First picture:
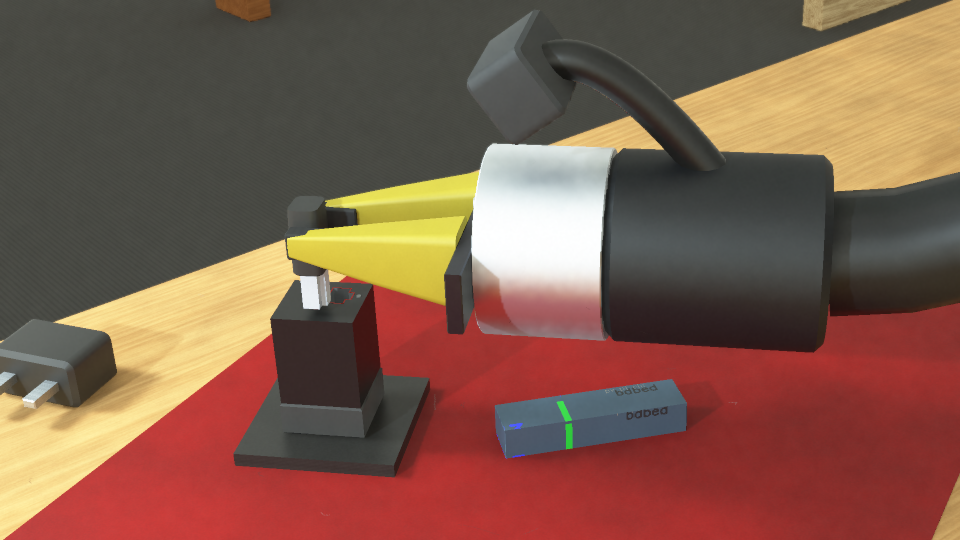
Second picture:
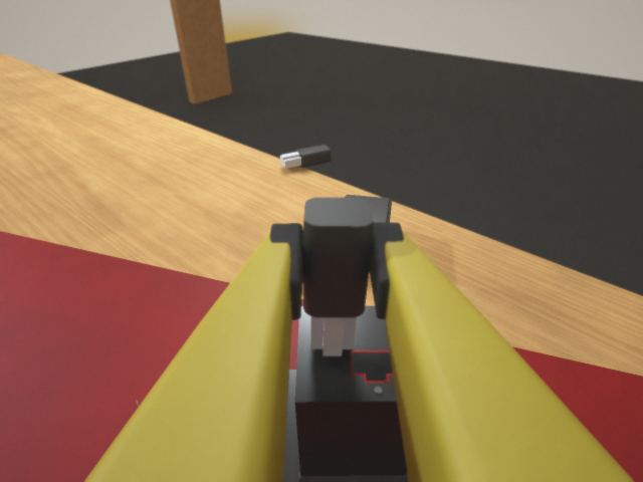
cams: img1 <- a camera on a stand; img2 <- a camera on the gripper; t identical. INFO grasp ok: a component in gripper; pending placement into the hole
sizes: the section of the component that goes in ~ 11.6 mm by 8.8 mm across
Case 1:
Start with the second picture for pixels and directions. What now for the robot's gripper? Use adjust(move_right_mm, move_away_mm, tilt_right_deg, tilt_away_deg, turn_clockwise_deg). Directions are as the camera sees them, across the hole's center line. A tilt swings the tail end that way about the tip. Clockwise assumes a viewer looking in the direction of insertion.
adjust(12.0, -4.2, -1, 0, 0)
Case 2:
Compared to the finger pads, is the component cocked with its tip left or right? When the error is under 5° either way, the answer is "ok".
ok
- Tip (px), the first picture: (315,302)
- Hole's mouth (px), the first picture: (338,295)
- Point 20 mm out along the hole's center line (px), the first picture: (333,250)
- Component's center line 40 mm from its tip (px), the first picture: (306,208)
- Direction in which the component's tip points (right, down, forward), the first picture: [0.04, 0.90, 0.44]
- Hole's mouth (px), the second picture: (374,362)
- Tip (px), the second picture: (331,340)
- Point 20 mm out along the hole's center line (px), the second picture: (380,310)
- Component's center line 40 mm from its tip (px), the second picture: (337,219)
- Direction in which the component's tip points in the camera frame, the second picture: [-0.02, 0.81, 0.59]
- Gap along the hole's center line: 3 mm
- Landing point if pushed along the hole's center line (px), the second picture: (331,346)
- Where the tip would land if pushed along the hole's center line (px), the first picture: (316,308)
